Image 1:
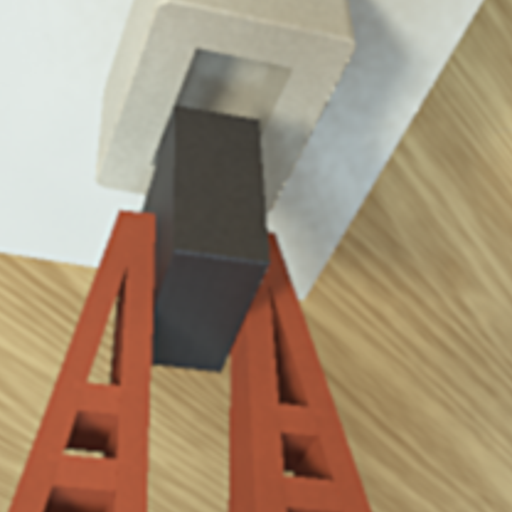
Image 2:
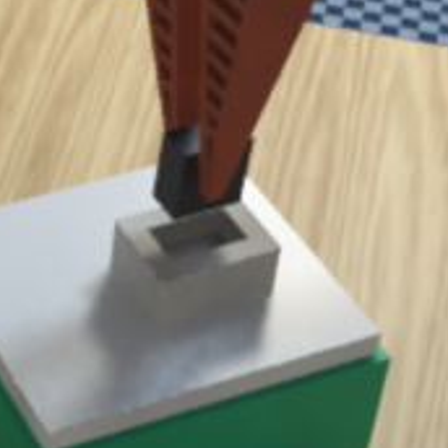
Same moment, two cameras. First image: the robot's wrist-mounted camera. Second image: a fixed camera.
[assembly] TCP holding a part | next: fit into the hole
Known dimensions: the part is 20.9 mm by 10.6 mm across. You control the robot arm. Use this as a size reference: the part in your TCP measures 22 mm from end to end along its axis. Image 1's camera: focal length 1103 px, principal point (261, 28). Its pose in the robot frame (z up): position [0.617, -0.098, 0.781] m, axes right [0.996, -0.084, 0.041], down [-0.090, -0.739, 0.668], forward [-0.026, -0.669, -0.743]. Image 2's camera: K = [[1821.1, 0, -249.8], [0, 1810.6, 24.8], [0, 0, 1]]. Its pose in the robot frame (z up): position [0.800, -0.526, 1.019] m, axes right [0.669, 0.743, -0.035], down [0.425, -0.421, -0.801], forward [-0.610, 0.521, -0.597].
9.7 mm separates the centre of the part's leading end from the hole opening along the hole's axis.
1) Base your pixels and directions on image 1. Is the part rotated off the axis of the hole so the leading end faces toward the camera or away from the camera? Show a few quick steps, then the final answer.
Leading end at (196, 168)
20 mm back along its center line: (198, 298)
If it were straight, that would be at (196, 303)
The difference has a component of 4.1 px toward the camera
At about 5.13 px/mm, that's 4.1 / 5.13 = 0.8 mm
Its rear end leans asin(0.8 / 20) = 2° that way, so its leading end points away from the camera
Answer: Away
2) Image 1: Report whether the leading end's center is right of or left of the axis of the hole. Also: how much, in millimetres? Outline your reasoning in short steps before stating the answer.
Leading end at (196, 168), hole at (218, 118)
Gap along the axis ≈ 9.7 mm
Pushed straight in, it lands at (197, 113)
Its miss has a component of 21.8 px left
Scale that way ≈ 7.45 px/mm
Offset = 21.8 / 7.45 = 2.9 mm
Answer: 2.9 mm left
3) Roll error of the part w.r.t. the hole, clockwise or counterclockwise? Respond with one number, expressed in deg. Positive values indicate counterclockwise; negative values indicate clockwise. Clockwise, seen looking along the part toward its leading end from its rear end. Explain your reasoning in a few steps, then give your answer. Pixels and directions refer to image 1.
Across its leading end, its midline runs from (155, 162) to (237, 175)
Matched to the hole, that would run from (156, 161) to (236, 176)
So it's rolled about 2° counterclockwise
Answer: +2
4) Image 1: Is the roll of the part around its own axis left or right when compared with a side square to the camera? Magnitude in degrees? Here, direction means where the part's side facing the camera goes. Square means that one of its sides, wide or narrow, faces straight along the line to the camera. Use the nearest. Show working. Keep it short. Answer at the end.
Across its leading end, its midline runs from (155, 162) to (237, 175)
Square to the camera, that would run from (155, 169) to (238, 167)
So it's rolled about 14° right
Answer: 14° right
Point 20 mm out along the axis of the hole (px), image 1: (220, 239)
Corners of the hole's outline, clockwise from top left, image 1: (196, 47), (293, 68), (239, 182), (149, 165)
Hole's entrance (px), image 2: (197, 233)
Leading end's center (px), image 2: (196, 199)
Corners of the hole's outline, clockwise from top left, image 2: (146, 228), (223, 207), (249, 238), (171, 260)
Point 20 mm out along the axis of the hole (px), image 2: (206, 177)
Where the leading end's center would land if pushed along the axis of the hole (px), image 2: (192, 226)
